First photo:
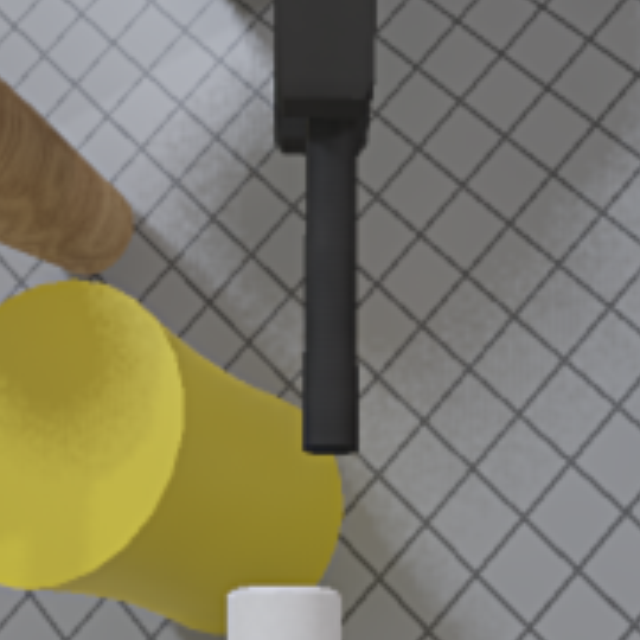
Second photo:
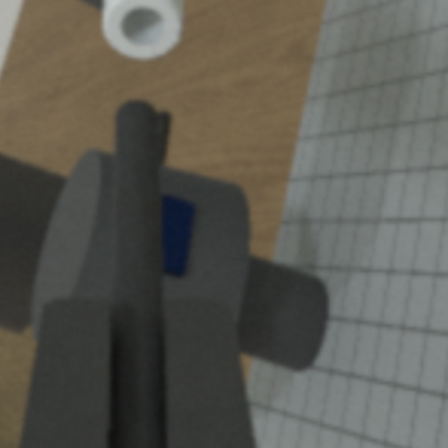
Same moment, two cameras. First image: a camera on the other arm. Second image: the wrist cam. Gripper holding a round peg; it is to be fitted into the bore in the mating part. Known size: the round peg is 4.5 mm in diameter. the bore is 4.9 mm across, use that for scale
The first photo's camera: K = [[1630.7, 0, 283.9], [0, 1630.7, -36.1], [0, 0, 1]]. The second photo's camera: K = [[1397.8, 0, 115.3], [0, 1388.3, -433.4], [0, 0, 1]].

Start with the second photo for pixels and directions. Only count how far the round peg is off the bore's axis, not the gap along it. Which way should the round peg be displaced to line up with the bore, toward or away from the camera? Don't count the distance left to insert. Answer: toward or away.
toward
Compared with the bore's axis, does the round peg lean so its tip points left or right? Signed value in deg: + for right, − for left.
-1
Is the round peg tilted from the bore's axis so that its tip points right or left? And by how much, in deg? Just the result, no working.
Left, 1 degree
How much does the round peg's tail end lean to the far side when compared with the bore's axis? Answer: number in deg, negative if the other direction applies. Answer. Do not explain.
+1
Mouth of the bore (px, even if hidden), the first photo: [284, 591]
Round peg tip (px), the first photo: [329, 449]
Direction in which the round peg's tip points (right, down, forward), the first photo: [-0.02, 0.88, -0.47]
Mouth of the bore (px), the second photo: [143, 26]
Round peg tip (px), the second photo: [136, 117]
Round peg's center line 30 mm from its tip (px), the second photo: [137, 364]
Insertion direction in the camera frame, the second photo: [0.04, -0.28, 0.96]
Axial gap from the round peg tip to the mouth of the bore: 10.5 mm
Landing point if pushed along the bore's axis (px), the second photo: [138, 54]
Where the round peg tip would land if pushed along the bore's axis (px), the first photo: [331, 591]
